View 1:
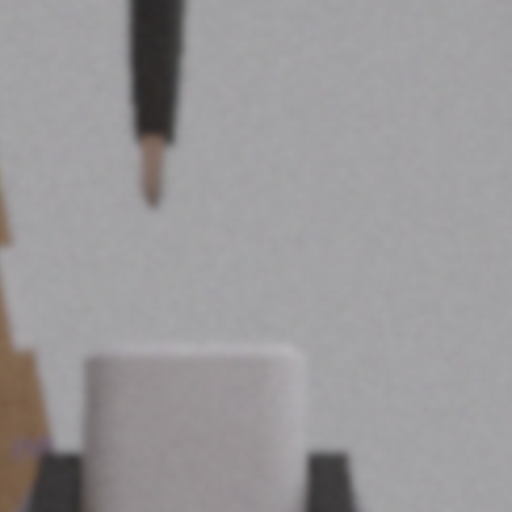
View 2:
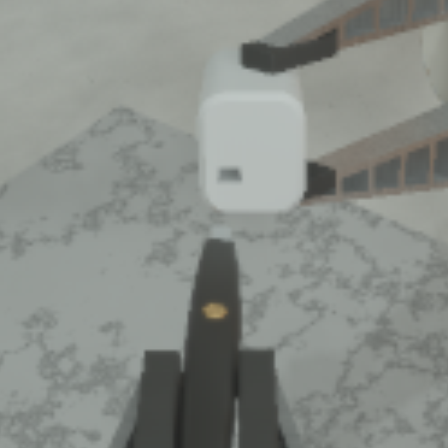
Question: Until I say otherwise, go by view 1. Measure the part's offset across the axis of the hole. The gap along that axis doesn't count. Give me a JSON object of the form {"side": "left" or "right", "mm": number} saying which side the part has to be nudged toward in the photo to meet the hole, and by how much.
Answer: {"side": "right", "mm": 2.8}
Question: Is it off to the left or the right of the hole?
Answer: left
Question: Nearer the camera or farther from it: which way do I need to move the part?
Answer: Nearer the camera.
